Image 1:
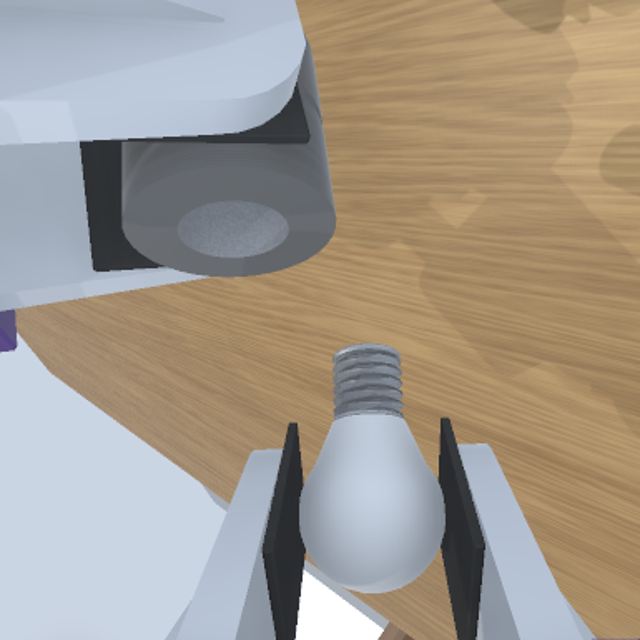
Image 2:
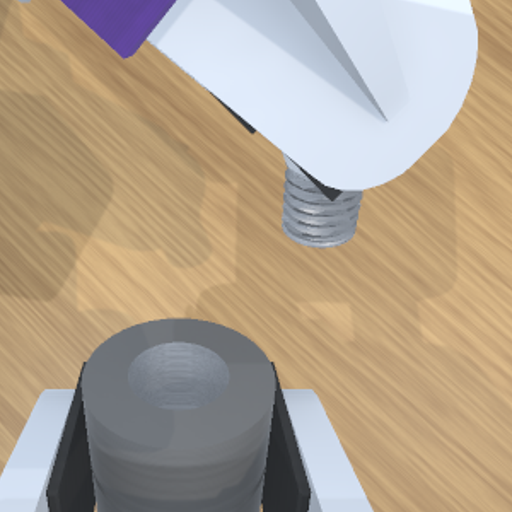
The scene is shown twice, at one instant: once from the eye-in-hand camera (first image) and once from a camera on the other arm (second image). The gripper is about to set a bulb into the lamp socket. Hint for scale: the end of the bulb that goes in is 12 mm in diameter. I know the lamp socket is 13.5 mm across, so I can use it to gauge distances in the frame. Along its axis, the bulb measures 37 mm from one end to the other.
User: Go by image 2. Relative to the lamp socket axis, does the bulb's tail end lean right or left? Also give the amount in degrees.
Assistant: Left, 1.9°

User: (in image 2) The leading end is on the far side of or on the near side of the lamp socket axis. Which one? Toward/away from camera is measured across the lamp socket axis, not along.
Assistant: Far side

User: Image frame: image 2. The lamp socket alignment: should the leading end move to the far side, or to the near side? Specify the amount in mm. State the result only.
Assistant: Near side, 27.4 mm

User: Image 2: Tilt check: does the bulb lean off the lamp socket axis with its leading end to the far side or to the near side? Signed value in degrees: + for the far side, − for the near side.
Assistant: +8.4

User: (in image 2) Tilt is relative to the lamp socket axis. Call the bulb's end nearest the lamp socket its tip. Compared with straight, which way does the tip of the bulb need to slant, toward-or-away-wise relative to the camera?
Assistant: Toward the camera
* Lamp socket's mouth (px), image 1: (234, 232)
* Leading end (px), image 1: (366, 355)
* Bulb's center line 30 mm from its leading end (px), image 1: (372, 541)
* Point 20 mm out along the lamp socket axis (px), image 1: (246, 388)
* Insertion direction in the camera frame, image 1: [-0.14, -0.95, 0.30]
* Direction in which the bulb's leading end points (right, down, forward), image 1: [-0.02, -0.92, 0.39]
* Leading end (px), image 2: (317, 228)
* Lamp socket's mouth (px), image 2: (178, 373)
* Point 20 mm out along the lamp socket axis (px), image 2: (178, 238)
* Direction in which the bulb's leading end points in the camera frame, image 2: [0.06, 0.78, 0.63]
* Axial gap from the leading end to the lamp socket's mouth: 9.9 mm
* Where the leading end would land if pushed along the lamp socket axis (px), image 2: (309, 280)
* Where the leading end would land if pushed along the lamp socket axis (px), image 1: (358, 302)

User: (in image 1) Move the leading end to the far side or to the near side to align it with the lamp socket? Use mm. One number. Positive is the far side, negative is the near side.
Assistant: -28.3

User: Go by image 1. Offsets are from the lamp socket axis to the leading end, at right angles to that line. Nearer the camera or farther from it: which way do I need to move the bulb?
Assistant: Nearer the camera.
